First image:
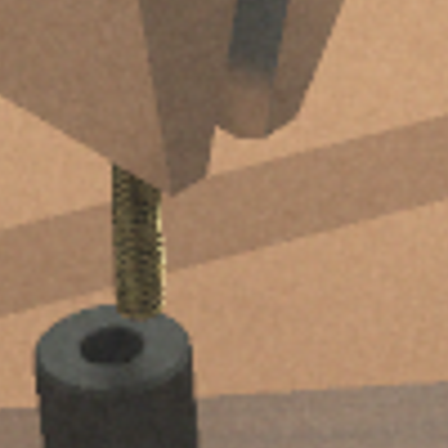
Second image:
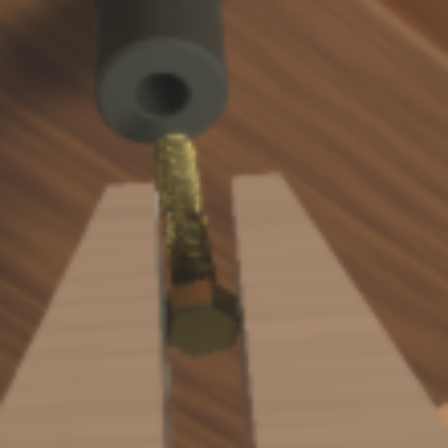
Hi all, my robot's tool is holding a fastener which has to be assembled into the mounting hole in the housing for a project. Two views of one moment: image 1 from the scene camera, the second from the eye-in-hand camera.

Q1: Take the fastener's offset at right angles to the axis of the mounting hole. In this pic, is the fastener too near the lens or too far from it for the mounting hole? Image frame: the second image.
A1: Too far
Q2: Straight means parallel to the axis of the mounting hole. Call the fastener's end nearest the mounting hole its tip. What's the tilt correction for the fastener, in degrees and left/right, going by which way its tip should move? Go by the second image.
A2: 4° right
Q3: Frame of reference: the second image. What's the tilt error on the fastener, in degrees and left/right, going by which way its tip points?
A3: 4° left
